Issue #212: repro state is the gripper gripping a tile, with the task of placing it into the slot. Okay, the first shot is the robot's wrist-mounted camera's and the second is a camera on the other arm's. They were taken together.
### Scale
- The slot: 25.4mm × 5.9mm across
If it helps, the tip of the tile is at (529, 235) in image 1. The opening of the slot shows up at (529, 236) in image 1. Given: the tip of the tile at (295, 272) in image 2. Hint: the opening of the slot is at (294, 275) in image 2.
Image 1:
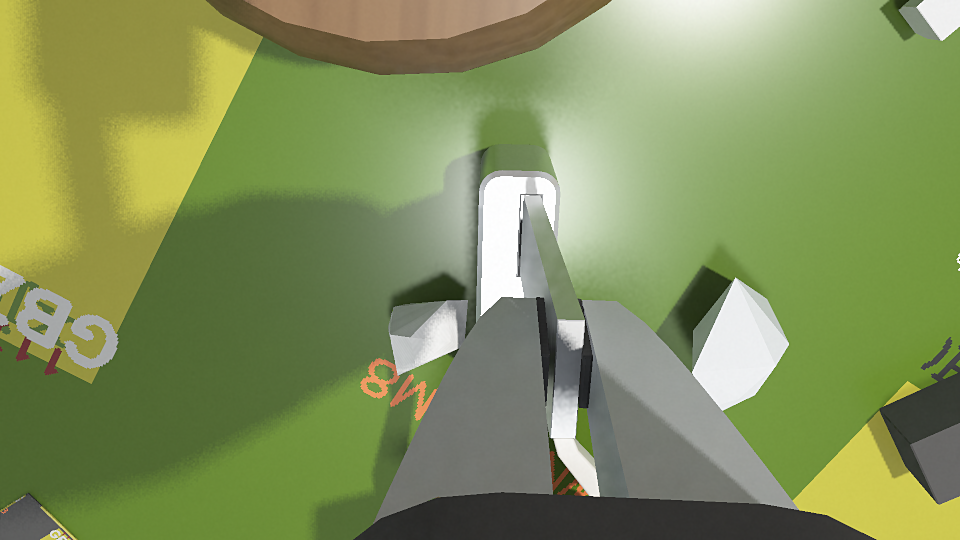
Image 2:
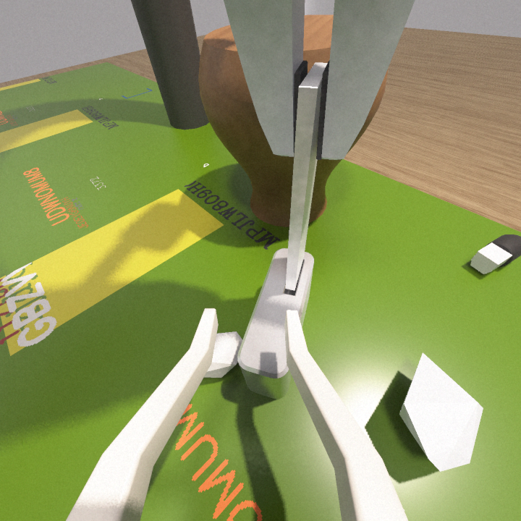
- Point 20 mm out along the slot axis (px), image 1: (533, 260)
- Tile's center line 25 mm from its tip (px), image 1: (537, 263)
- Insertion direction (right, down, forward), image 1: [0.02, -0.37, 0.93]
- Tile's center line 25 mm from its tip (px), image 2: (298, 239)
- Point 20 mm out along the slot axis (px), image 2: (296, 250)
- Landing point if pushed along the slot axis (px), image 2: (295, 273)
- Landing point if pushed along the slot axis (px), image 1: (529, 233)
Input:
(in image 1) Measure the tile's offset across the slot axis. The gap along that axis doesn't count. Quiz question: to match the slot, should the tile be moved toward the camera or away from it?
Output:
Away from it
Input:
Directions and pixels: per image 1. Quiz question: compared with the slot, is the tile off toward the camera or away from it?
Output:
Toward it
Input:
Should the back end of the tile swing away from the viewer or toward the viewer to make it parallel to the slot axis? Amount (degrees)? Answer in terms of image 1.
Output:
1° away
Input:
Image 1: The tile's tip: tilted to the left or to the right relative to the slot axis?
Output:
Left
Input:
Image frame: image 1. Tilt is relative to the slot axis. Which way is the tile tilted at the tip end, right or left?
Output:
Left
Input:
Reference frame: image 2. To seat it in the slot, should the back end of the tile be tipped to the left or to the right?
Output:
left
